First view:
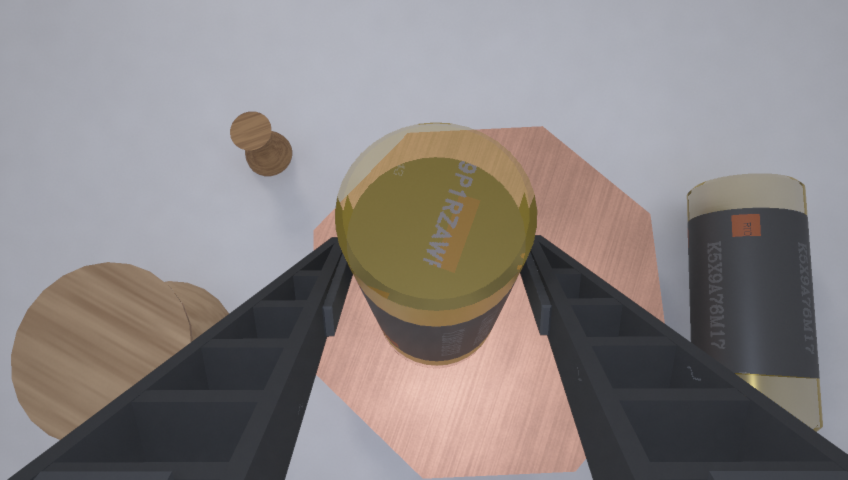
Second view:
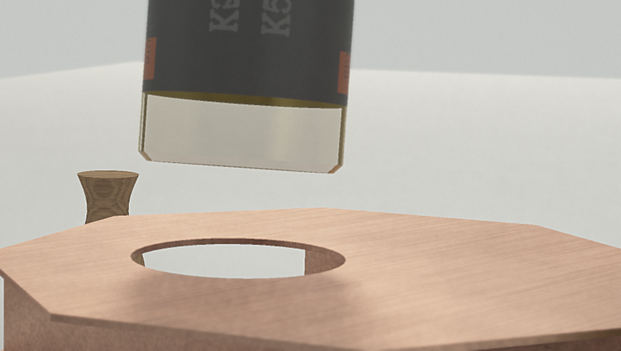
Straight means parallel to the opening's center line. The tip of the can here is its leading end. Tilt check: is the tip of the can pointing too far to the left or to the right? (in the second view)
left

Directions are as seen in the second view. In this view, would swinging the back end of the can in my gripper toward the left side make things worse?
No

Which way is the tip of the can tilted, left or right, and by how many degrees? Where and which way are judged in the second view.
Left, 3 degrees

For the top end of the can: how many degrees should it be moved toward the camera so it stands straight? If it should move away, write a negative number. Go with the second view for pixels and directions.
+7°
